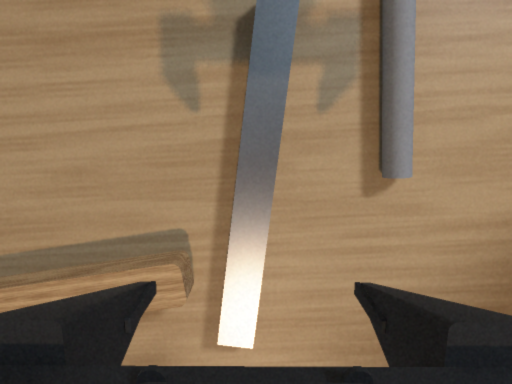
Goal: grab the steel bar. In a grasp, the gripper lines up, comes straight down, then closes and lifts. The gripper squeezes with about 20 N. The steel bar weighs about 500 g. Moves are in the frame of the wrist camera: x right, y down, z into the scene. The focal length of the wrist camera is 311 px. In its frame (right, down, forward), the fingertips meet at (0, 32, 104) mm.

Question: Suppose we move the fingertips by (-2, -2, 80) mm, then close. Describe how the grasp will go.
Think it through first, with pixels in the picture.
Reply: Open fingertips: (197, 241) and (308, 242)
Their height above the table: 17 mm
Way in: clear.
Between the pads: nothing. They close 3 mm short of it.
Answer: The fingers miss it, and close on air.

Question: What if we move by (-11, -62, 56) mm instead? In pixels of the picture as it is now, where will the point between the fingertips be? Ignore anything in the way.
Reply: (233, 133)

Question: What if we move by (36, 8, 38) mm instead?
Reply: (333, 277)
